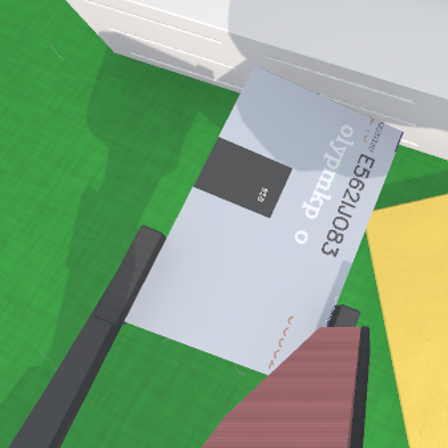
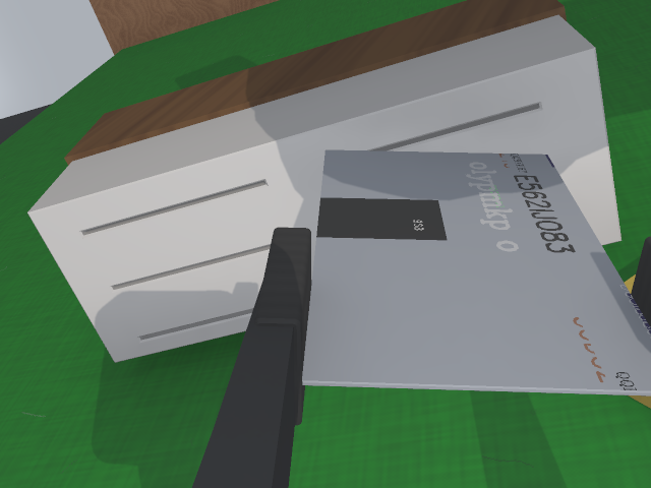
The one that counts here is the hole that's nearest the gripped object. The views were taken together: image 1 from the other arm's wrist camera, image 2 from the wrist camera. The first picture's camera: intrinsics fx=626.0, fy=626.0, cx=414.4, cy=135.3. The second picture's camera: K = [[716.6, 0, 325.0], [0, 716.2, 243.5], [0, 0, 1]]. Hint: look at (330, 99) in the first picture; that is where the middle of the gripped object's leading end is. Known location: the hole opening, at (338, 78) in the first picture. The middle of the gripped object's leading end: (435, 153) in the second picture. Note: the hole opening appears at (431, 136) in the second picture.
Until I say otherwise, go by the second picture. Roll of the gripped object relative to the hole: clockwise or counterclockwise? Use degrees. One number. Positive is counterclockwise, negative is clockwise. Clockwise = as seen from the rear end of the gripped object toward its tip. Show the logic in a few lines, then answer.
Across its tip, its midline runs from (330, 151) to (541, 155)
Matched to the hole, that would run from (335, 180) to (541, 124)
So it's rolled about 18° clockwise
So: -18

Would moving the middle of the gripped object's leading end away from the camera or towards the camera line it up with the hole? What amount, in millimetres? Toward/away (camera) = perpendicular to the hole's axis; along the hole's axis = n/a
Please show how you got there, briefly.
The second picture: tip at (435, 153), hole at (431, 136)
The first picture: tip at (330, 99), hole at (338, 78)
Let g be the gap along the axis, d the offset away from the second picture's camera, and s the offset to the right in the second picture
s ≈ 0.0 mm
In the second picture it looks 4.2 mm out along the axis: 0.37 g + 0.93 d = 4.2
In the first picture it looks 7.4 mm out along the axis: 0.92 g + 0.37 d - 0.12 s = 7.4
Solving: g = 7.4 mm, d = 1.6 mm
So: 1.6 mm towards

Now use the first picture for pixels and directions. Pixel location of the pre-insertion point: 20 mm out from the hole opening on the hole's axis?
(315, 130)

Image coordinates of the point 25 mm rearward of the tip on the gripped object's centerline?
(300, 166)

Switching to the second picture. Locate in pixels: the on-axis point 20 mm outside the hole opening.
(439, 168)

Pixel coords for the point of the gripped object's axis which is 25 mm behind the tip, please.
(446, 198)

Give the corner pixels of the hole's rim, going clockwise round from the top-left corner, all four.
(331, 162), (535, 105), (536, 109), (333, 166)

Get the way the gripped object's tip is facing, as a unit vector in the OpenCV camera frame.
[0.04, -0.50, 0.87]

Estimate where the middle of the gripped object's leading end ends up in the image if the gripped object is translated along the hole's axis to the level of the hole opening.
(432, 142)

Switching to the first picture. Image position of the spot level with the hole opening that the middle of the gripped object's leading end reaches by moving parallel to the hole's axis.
(338, 80)
